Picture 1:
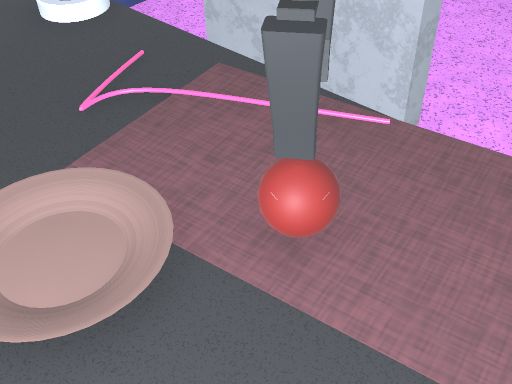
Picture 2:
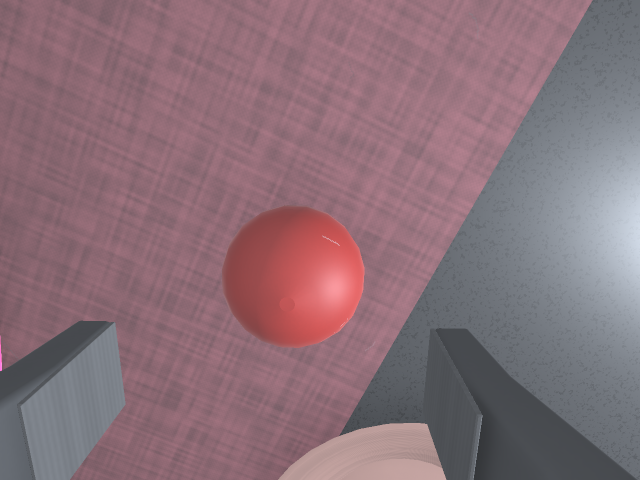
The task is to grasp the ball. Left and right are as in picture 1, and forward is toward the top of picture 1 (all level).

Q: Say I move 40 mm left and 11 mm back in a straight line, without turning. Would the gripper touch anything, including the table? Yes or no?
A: No
